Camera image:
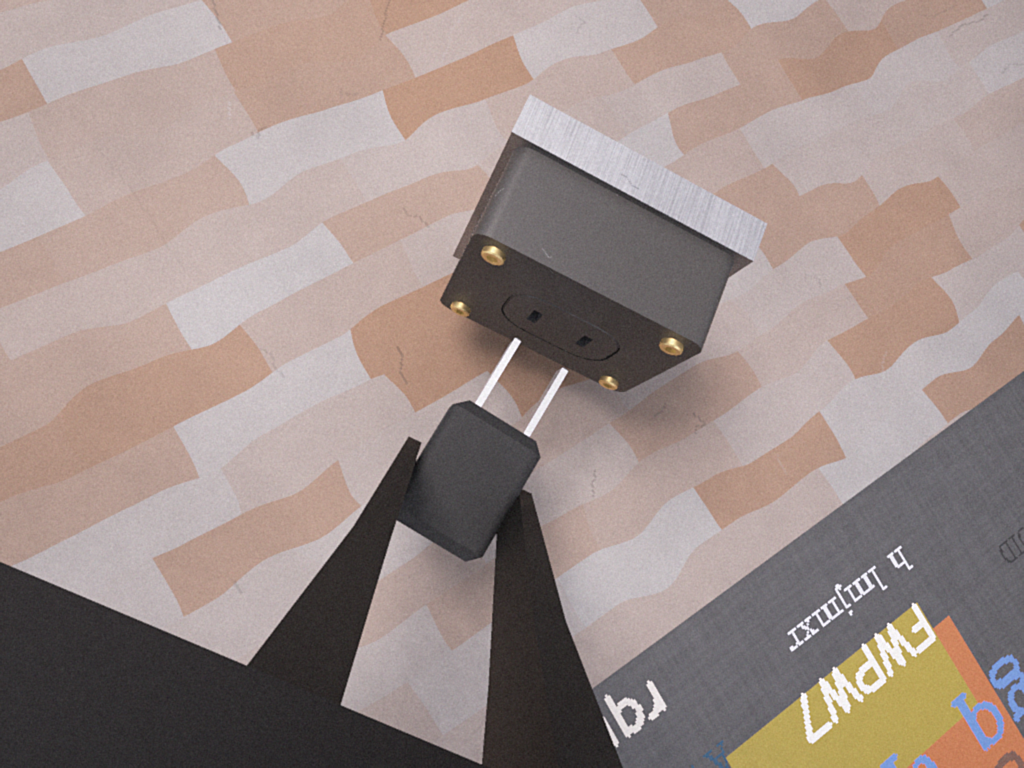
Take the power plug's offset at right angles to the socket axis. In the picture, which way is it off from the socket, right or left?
left
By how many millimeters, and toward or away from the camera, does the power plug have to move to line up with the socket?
4 mm toward the camera.
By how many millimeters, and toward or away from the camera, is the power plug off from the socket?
4 mm away from the camera.
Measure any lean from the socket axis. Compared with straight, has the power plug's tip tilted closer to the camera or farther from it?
Closer to the camera.
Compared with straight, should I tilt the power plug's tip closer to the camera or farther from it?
Farther from the camera.
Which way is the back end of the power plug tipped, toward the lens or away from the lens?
Away from the lens
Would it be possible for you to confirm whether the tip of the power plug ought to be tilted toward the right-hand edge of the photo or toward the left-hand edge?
It ought to be tilted toward the left-hand edge.
